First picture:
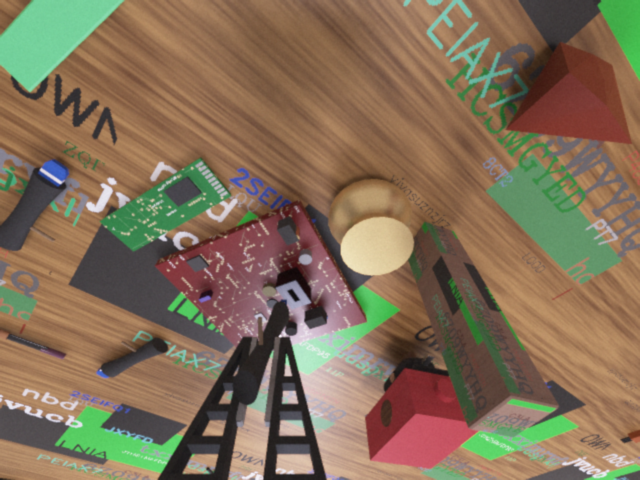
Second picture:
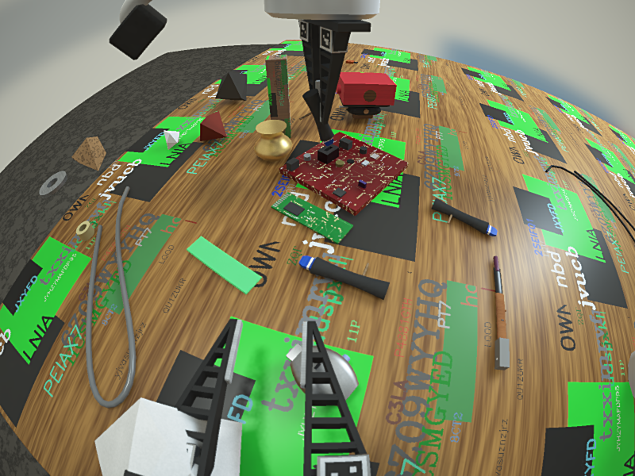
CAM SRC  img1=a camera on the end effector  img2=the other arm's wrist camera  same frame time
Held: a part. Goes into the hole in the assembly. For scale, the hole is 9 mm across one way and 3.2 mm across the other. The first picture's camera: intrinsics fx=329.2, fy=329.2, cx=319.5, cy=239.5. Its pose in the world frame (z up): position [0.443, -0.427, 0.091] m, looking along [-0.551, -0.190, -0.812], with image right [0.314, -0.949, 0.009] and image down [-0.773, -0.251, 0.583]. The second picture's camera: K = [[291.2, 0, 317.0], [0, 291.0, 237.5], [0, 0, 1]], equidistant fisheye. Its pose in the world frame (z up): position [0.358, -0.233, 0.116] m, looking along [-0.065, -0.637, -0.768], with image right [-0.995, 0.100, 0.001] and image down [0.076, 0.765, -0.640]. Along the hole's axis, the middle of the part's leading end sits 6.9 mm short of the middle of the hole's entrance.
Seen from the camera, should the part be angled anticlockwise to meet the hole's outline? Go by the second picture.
Yes
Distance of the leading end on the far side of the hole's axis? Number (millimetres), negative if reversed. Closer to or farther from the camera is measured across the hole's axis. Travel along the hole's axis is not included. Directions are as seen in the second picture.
-4
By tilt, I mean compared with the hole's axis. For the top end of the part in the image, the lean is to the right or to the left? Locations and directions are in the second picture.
left
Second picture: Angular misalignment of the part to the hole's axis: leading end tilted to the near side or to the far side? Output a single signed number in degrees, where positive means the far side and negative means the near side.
16
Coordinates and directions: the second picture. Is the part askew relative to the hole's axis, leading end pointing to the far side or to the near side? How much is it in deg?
16° to the far side
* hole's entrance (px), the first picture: (293, 295)
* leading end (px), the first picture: (285, 304)
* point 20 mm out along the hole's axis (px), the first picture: (291, 327)
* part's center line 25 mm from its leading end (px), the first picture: (272, 331)
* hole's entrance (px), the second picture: (328, 148)
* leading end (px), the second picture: (329, 144)
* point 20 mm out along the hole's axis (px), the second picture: (329, 129)
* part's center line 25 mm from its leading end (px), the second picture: (322, 124)
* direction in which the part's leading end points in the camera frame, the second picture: [0.27, 0.40, 0.87]
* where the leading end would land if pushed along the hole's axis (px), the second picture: (329, 150)
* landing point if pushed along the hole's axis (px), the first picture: (286, 294)
